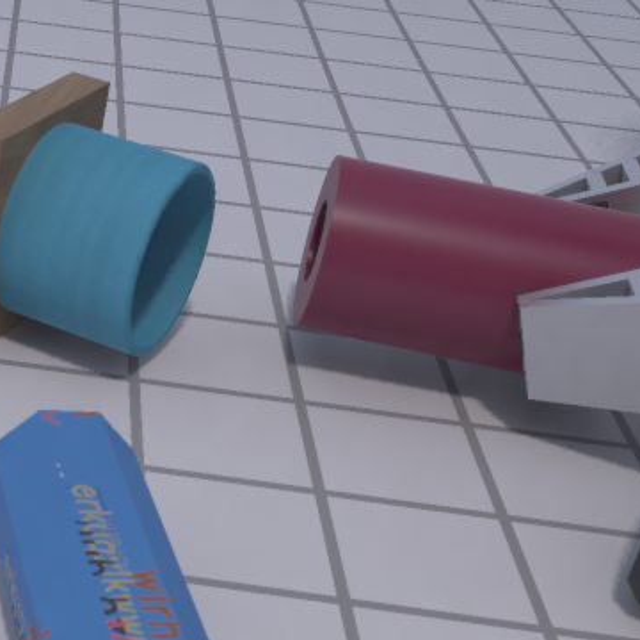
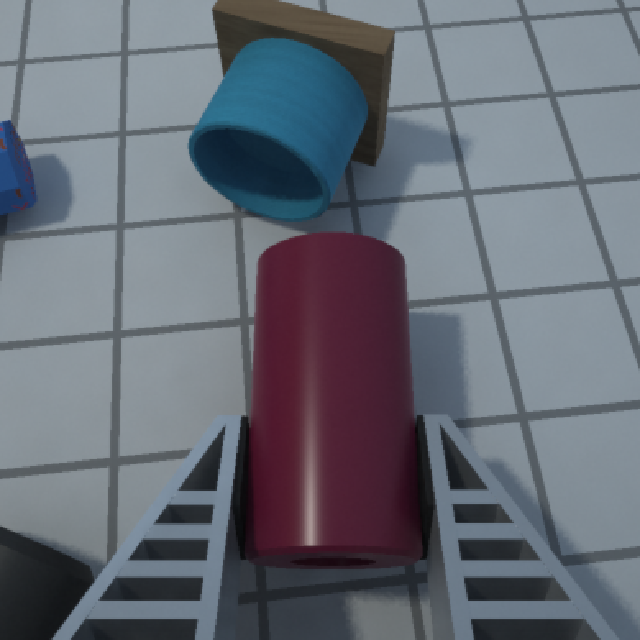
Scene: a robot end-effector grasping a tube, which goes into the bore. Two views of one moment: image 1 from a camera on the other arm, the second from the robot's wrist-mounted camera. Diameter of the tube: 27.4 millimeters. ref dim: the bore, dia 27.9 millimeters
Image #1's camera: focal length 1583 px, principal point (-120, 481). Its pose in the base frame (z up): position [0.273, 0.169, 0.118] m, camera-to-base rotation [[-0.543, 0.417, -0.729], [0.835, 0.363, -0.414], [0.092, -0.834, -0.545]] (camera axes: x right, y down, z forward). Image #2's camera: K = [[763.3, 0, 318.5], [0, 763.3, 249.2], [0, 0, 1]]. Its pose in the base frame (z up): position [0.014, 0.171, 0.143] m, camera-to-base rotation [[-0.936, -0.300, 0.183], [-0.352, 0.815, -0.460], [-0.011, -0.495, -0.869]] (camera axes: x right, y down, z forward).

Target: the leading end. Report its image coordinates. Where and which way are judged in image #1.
(315, 241)
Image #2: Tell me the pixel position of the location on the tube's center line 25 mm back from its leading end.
(332, 400)
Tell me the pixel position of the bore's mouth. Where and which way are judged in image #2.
(257, 176)
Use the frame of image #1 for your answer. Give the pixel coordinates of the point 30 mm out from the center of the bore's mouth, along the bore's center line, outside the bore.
(360, 325)
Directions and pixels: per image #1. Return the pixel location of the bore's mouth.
(172, 262)
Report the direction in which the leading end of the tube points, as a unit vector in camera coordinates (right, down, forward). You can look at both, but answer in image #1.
[-0.97, -0.22, 0.11]
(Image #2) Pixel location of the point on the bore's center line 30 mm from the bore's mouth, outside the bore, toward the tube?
(193, 303)
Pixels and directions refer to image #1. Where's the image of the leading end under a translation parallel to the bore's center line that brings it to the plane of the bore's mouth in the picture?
(227, 213)
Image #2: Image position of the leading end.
(331, 268)
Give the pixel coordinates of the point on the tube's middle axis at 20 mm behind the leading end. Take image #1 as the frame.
(442, 267)
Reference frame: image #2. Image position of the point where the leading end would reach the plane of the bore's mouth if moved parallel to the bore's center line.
(358, 203)
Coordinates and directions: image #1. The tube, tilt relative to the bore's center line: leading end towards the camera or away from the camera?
towards
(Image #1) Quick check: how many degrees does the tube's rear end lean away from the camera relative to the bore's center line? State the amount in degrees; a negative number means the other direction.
20
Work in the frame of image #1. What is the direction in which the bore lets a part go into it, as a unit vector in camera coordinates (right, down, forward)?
[-0.83, -0.36, 0.41]
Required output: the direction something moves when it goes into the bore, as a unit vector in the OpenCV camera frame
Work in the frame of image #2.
[0.35, -0.82, 0.46]
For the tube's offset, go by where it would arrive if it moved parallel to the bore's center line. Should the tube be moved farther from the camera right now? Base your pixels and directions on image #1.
No
